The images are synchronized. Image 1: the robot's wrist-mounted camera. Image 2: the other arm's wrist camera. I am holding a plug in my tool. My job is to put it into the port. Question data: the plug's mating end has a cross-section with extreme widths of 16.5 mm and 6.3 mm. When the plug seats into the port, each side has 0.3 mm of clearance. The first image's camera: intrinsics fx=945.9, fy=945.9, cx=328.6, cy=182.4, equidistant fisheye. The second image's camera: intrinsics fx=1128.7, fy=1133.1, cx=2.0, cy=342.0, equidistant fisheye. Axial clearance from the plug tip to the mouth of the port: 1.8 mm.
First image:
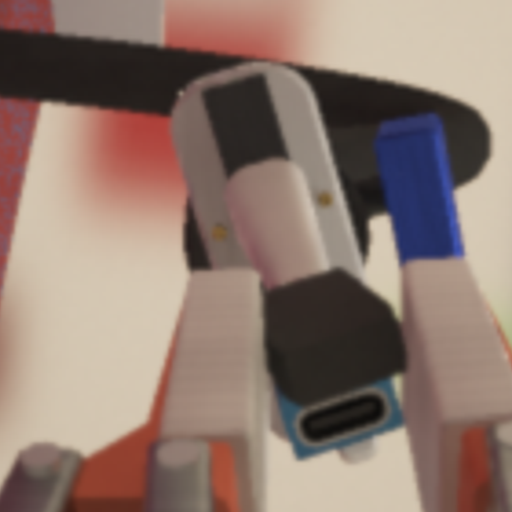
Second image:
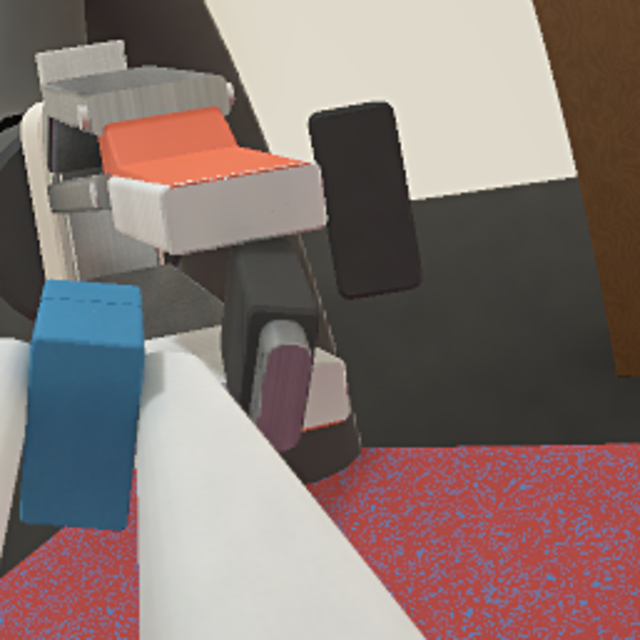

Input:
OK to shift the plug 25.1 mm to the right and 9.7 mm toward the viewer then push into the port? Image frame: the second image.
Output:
No. That move goes the wrong way. Swing the plug's rear end 7 deg away from the viewer, pivoting on its leading end. Shift the plug 25.1 mm to the left and 9.7 mm toward the viewer. Then push it straight in.
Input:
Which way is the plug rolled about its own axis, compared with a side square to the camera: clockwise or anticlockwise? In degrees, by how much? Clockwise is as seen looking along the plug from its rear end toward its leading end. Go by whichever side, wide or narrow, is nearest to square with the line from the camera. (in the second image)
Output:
21 deg anticlockwise
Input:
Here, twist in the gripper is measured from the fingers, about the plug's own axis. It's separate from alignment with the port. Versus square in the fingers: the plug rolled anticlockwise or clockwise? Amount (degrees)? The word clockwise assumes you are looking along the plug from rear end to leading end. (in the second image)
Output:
13 deg anticlockwise
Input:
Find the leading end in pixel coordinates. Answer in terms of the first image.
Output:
(289, 299)
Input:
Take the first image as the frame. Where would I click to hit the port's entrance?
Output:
(343, 417)
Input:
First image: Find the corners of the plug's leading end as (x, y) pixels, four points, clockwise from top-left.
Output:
(241, 297), (326, 269), (335, 300), (251, 328)
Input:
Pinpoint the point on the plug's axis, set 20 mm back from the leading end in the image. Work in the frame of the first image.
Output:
(315, 326)
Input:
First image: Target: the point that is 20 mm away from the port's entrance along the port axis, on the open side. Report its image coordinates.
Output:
(360, 460)
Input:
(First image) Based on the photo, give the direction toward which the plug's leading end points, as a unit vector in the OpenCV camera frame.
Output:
[-0.25, -0.11, 0.96]
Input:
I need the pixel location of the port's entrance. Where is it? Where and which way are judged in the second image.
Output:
(86, 365)
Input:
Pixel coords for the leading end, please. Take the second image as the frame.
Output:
(283, 398)
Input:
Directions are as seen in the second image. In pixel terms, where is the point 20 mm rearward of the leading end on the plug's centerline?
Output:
(267, 335)
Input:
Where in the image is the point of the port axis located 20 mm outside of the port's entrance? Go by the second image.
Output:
(90, 320)
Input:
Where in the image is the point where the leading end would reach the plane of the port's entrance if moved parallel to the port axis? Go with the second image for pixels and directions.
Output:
(285, 403)
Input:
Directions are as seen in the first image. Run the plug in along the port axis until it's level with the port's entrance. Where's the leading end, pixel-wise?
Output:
(288, 296)
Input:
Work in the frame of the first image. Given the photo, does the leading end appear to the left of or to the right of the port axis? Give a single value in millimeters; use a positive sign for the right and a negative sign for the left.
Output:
-1.4
